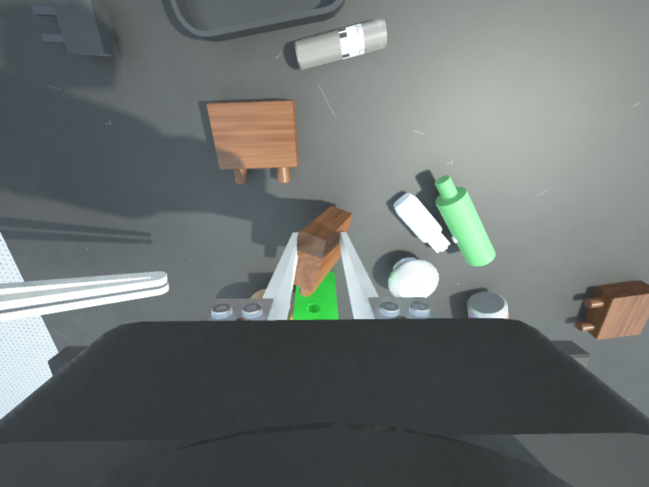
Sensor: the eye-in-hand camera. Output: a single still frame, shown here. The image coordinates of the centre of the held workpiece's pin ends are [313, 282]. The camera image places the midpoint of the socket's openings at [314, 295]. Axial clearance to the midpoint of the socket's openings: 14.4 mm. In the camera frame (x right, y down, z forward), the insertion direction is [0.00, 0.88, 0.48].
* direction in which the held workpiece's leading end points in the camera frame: [-0.21, 0.84, 0.50]
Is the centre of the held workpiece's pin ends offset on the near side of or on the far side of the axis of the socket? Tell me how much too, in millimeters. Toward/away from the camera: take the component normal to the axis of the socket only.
near side, 3.1 mm
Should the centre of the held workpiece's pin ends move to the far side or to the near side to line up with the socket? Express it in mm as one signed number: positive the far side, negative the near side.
3.1
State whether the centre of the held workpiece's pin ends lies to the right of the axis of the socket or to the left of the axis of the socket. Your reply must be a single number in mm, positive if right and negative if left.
-0.1
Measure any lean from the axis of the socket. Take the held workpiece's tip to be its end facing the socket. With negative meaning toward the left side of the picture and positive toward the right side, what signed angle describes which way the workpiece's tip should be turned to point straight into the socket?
+11.9°
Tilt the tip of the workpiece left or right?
Right
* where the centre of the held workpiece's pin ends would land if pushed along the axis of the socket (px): [314, 297]
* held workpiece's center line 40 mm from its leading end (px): [325, 234]
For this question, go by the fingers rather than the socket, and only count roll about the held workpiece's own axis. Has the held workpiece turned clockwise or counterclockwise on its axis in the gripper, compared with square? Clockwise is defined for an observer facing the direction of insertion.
clockwise
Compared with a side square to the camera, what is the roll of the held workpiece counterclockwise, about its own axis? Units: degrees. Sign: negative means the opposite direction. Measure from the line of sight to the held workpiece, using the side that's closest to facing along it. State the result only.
-16.0
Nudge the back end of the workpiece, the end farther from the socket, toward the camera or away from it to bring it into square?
Away from it
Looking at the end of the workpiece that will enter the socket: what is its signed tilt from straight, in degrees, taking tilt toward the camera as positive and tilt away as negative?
-2.7°
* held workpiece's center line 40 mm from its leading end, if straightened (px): [312, 232]
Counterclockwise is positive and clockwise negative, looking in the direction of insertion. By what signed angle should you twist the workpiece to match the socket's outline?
+23.9°
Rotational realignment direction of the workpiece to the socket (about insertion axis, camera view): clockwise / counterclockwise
counterclockwise
